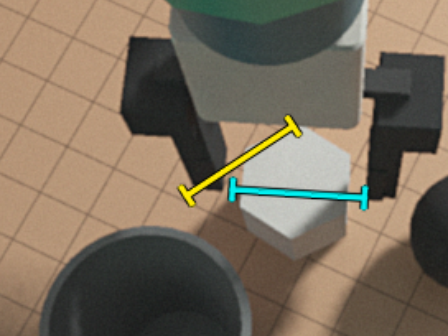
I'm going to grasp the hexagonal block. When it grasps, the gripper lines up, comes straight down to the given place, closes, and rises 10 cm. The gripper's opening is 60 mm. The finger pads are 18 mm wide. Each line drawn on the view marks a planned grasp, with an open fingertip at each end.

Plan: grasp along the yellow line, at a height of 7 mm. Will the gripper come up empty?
Yes
